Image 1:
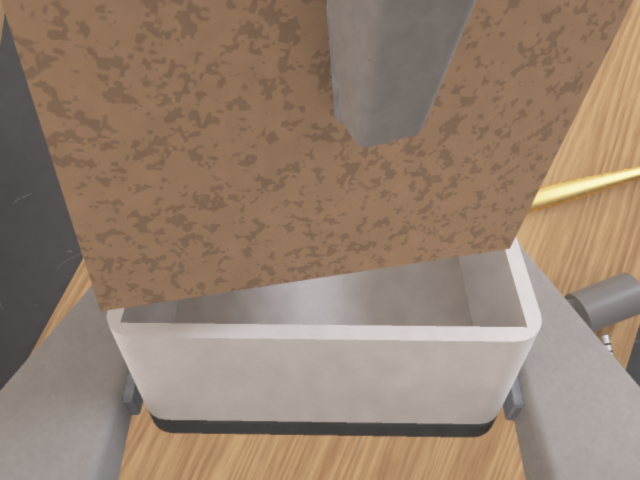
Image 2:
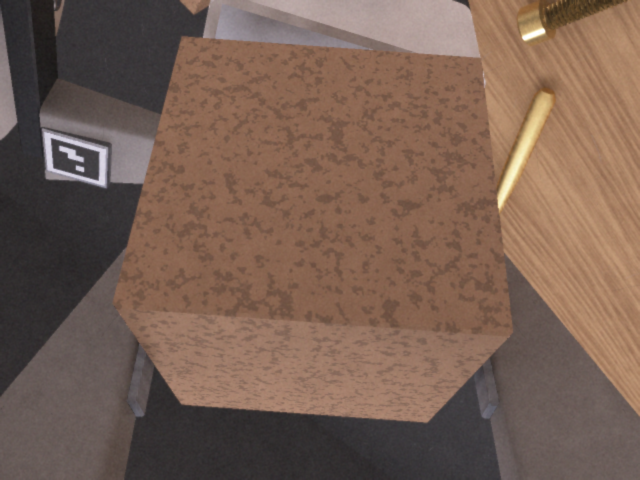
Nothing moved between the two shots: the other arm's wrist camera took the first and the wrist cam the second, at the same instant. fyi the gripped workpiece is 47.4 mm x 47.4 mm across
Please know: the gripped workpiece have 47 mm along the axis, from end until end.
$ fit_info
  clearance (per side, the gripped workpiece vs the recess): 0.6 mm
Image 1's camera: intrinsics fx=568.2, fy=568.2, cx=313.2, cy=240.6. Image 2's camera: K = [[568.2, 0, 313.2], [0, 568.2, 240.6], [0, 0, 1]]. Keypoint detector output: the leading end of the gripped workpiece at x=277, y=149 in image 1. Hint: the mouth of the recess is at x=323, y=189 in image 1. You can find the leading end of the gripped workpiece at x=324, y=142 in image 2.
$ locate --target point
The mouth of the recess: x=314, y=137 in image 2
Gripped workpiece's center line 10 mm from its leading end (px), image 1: x=280, y=86
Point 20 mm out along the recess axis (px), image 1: x=324, y=67
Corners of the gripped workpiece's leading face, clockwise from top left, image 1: x=96, y=70, x=380, y=54, x=508, y=250, x=101, y=313
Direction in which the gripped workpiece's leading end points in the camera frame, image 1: [-0.08, 0.68, 0.73]
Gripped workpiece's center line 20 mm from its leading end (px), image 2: x=317, y=230
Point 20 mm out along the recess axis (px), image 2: x=311, y=212
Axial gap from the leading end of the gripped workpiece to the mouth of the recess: 7.3 mm
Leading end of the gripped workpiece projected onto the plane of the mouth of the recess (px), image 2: x=324, y=115
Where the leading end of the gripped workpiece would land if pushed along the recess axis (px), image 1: x=280, y=189
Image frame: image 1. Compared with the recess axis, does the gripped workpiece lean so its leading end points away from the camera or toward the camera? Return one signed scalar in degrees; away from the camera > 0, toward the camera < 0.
0.4
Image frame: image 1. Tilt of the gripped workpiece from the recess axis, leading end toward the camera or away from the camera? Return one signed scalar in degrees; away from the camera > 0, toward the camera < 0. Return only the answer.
0.4
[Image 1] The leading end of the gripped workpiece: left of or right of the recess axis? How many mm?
6.5 mm left
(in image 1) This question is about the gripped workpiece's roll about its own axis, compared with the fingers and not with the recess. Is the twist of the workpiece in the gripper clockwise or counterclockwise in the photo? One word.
clockwise
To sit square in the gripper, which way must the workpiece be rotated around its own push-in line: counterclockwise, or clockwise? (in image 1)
It must be rotated counterclockwise, by 1.8 degrees.
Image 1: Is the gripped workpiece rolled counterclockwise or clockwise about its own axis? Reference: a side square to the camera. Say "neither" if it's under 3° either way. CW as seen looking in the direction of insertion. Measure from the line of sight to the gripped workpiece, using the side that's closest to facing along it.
Counterclockwise
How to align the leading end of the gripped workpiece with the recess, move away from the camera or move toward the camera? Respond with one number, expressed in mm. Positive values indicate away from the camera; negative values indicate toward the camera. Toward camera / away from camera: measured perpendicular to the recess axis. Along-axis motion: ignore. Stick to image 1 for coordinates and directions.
-0.3
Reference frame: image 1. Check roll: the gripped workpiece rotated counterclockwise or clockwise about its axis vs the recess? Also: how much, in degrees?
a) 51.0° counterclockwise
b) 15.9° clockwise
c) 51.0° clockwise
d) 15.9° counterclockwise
d
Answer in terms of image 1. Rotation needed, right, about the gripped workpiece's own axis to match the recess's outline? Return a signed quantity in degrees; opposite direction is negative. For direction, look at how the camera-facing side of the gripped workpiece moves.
-15.9
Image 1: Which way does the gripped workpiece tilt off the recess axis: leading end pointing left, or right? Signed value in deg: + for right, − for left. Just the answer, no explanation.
-5.1
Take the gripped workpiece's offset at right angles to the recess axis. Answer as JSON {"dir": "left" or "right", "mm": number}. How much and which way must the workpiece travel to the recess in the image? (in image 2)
{"dir": "left", "mm": 1.9}
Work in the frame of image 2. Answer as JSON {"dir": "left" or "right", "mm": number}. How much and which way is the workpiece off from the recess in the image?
{"dir": "right", "mm": 1.9}
